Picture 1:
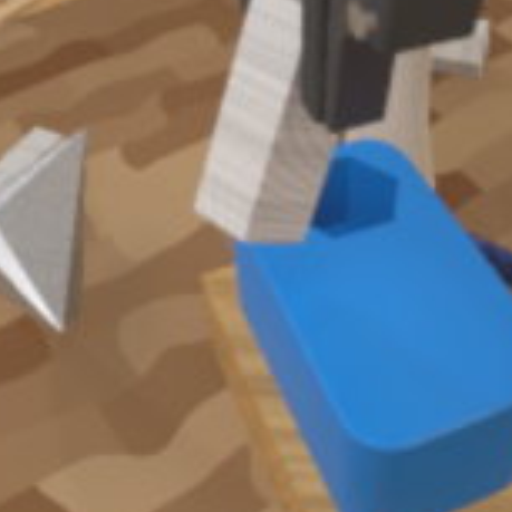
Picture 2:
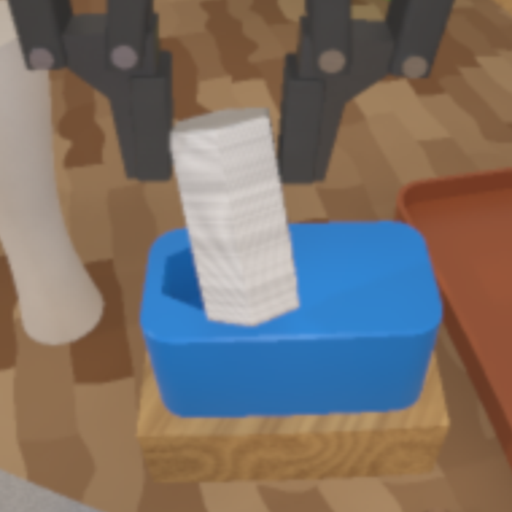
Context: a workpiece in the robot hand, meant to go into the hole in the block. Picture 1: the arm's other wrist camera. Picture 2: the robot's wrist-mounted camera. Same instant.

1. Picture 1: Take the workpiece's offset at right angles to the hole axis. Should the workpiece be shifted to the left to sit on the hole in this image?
No

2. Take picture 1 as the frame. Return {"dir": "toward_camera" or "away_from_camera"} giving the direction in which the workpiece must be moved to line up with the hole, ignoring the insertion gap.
{"dir": "away_from_camera"}

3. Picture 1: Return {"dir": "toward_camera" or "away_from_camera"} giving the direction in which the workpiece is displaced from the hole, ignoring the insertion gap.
{"dir": "toward_camera"}

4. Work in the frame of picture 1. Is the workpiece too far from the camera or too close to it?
Too close to the camera, by 20.3 mm.

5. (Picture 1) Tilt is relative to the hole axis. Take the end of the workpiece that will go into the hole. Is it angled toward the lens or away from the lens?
Toward the lens

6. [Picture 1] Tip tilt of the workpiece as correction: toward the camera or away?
As correction, the tip should be tilted 15° away from the camera.

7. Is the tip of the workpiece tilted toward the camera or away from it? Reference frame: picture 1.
toward

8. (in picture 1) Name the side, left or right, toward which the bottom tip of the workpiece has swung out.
left

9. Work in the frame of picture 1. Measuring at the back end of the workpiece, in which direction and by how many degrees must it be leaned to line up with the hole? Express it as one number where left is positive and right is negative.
+18°

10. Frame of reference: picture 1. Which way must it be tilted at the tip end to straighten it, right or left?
right
